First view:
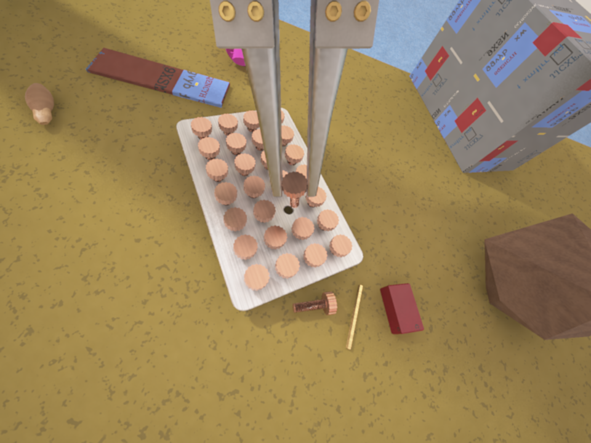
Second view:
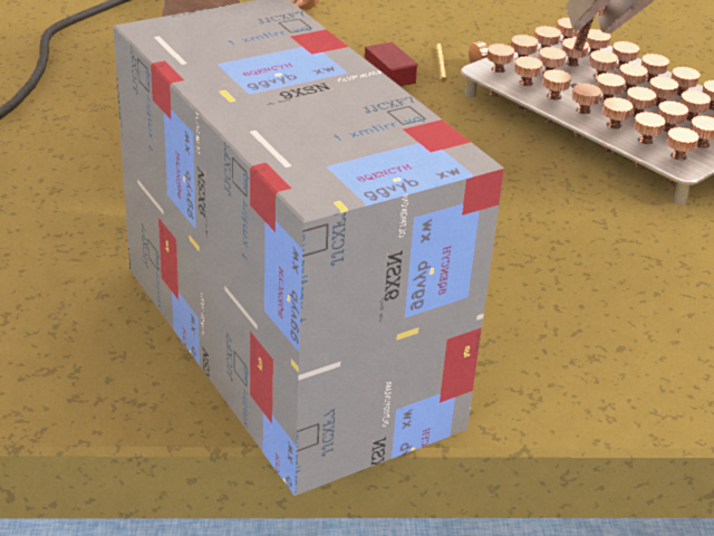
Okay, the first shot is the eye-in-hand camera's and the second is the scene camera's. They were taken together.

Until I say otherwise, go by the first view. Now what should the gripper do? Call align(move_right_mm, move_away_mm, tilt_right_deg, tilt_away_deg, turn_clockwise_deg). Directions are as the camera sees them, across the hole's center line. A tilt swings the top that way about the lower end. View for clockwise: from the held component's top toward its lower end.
align(-1.9, 4.3, 10, 7, 0)
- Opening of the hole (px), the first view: (288, 209)
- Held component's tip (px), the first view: (294, 204)
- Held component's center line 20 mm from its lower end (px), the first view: (294, 184)
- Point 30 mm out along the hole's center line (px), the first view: (300, 181)
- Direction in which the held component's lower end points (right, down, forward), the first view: [0.00, 0.38, 0.92]
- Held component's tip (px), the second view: (577, 49)
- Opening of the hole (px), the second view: (577, 86)
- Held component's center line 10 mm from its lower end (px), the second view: (584, 28)
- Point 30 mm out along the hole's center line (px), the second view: (588, 22)
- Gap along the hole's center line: 15 mm
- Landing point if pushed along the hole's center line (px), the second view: (572, 81)
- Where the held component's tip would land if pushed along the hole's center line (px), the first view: (289, 216)
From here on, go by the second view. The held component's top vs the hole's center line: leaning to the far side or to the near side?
Far side
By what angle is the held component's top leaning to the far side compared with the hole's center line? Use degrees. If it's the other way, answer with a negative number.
9
